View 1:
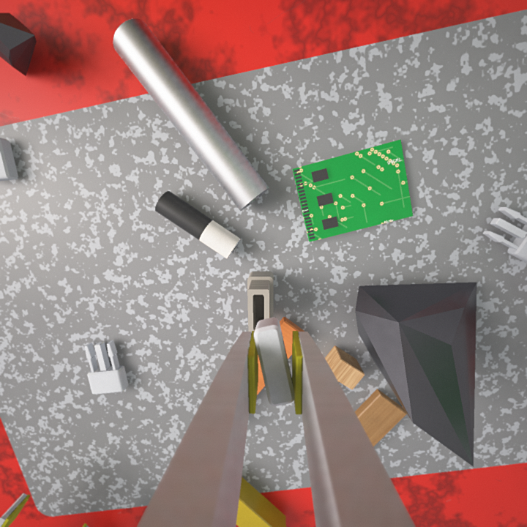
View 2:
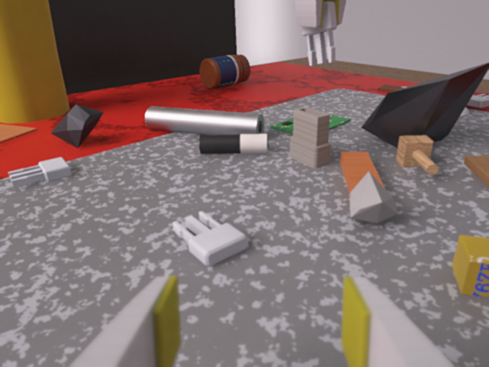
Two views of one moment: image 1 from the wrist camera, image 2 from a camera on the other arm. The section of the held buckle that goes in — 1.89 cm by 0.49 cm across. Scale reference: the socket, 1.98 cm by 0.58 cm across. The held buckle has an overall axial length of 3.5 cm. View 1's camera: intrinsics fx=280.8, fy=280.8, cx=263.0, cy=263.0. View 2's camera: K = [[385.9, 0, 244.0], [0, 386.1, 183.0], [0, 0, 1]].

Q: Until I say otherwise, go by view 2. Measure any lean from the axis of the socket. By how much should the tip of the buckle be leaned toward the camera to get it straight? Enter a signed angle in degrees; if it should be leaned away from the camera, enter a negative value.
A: -10°
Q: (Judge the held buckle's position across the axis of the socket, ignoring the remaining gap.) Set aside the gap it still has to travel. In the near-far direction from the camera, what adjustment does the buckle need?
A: Move it nearer the camera.
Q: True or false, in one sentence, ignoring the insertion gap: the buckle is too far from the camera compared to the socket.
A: True, it is too far from the camera.
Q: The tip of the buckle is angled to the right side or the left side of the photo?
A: It is angled to the right side.
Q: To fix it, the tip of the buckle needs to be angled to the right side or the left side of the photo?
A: It needs to be angled to the left side.
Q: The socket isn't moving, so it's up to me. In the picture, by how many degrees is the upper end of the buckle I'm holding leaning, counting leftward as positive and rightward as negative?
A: 8°
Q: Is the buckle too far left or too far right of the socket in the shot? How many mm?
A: Right, 5.7 mm
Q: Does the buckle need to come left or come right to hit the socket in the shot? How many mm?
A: Left, 5.7 mm
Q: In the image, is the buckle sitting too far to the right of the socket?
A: Yes
